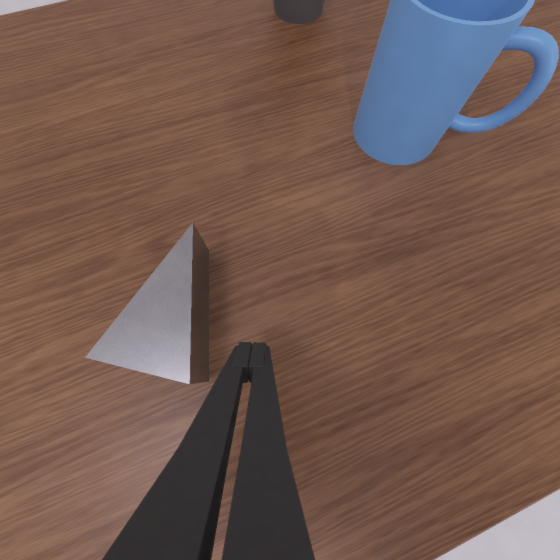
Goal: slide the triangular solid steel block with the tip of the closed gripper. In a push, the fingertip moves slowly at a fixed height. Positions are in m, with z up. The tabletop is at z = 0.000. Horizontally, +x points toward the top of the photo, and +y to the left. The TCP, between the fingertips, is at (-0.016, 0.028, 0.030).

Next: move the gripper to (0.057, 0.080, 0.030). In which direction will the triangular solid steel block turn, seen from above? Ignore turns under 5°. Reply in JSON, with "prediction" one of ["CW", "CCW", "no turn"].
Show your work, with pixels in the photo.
The push goes from (252, 349) to (170, 226).
In the photo, it goes mostly up.
The center of mass is at (171, 321). Projected to the push's height, it's at (163, 318).
The push's line passes right of the center of mass.
Pushing up, right of the center of mass, turns it counterclockwise.
Answer: {"prediction": "CCW"}
